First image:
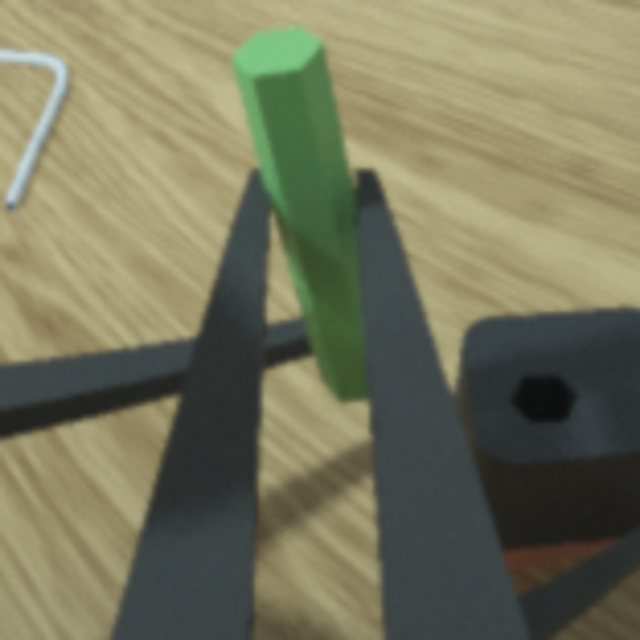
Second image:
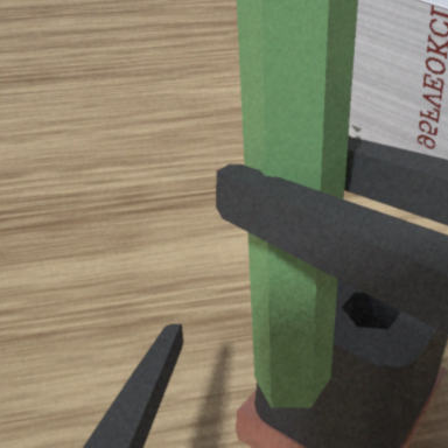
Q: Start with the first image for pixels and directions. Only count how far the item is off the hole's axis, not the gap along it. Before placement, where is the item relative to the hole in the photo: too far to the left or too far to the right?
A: It's too far to the left.
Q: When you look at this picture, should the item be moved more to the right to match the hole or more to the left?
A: right
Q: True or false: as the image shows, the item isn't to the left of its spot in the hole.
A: False
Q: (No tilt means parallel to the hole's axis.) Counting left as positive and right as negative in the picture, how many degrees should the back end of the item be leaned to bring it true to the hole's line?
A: -10°
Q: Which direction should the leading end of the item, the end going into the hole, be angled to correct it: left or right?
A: left
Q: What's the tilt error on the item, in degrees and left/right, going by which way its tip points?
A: 10° right
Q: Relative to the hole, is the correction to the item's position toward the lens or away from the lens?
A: Away from the lens
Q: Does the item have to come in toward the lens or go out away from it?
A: out
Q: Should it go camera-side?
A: No.
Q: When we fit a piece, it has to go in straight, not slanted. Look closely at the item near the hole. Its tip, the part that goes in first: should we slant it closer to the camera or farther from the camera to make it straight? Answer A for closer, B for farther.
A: A
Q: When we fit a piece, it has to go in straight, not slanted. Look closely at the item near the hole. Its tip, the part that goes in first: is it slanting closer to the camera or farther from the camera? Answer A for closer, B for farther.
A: B
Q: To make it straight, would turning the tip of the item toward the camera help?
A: Yes
